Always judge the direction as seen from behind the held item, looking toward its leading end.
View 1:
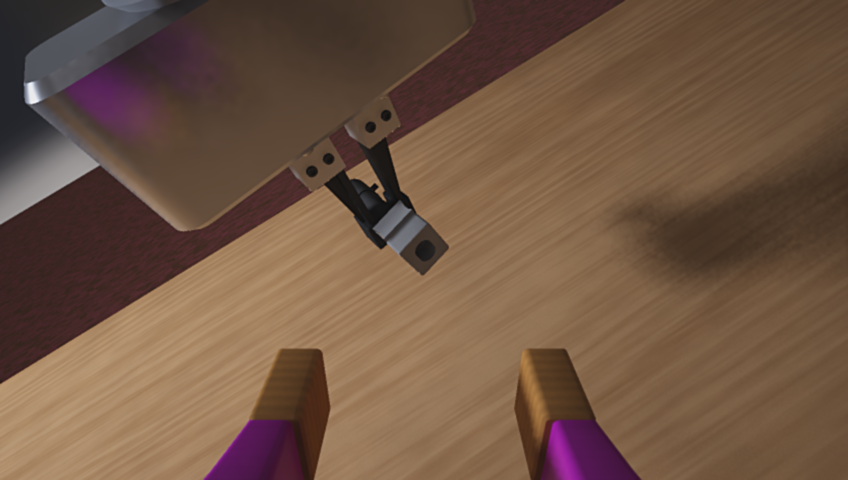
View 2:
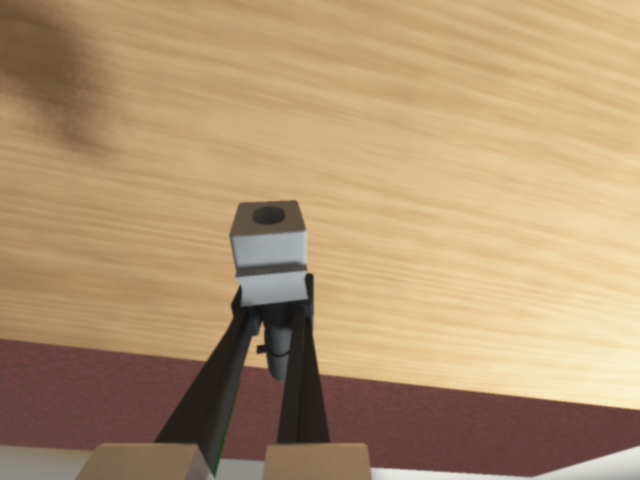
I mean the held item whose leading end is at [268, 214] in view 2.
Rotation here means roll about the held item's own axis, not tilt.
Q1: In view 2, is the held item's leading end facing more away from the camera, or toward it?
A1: toward

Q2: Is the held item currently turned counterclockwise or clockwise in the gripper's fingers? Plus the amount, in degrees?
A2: clockwise, 11°
